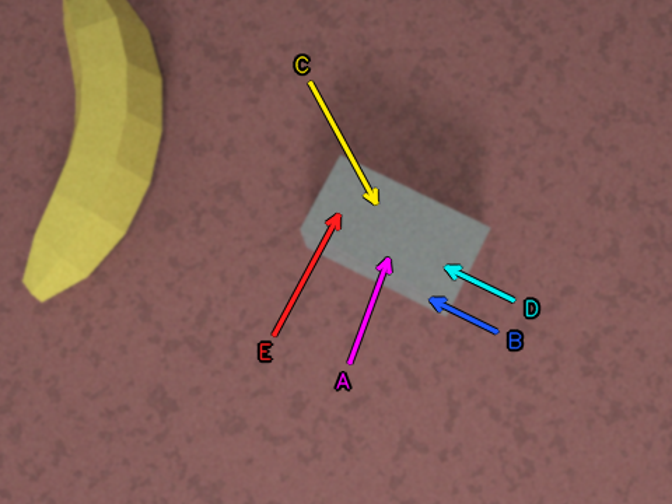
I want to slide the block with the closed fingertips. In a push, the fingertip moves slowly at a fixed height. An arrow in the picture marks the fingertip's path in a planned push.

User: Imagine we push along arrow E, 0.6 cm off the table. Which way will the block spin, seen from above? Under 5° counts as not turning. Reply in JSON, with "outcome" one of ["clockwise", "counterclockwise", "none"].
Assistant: {"outcome": "clockwise"}
